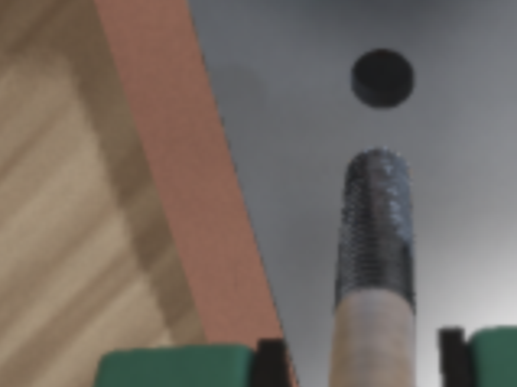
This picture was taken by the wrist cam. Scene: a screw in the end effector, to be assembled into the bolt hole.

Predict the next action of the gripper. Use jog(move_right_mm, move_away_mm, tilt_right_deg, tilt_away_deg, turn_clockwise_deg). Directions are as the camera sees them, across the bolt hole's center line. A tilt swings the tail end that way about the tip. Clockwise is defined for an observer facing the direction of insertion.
jog(0.3, -0.2, 0, 0, 0)

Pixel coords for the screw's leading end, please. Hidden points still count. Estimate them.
(378, 176)

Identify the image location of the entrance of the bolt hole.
(382, 79)

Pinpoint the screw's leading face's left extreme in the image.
(345, 175)

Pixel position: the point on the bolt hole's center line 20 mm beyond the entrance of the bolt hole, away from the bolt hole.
(381, 171)

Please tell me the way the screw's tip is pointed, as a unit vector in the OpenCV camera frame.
[0.02, -0.51, 0.86]

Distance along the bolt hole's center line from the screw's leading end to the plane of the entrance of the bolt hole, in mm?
20.5 mm

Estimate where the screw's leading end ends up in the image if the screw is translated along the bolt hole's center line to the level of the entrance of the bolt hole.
(379, 81)

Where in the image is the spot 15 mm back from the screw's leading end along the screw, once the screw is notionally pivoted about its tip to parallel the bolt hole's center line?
(376, 270)
